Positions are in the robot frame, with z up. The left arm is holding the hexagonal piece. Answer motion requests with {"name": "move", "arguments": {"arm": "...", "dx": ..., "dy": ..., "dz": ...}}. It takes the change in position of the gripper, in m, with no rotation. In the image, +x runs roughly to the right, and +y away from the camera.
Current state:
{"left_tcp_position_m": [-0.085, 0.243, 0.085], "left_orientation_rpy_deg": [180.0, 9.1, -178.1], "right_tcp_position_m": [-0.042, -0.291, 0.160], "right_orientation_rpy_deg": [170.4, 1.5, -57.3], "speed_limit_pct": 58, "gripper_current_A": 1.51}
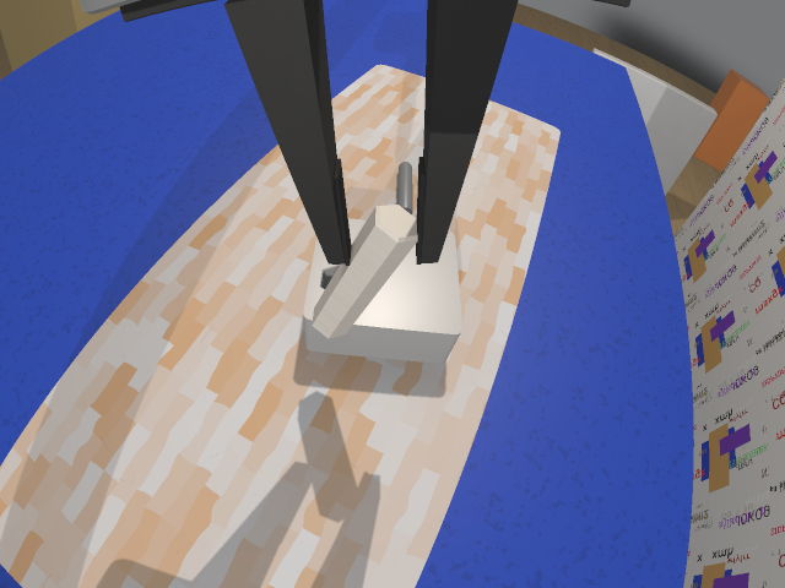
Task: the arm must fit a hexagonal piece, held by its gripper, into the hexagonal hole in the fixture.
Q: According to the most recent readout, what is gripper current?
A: 1.51 A
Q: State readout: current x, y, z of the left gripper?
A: [-0.085, 0.243, 0.085]
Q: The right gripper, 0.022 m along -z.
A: {"name": "move", "arguments": {"arm": "right", "dx": 0.000, "dy": 0.000, "dz": -0.022}}
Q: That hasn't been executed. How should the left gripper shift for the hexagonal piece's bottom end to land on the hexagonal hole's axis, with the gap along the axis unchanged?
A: {"name": "move", "arguments": {"arm": "left", "dx": 0.002, "dy": 0.029, "dz": 0.000}}
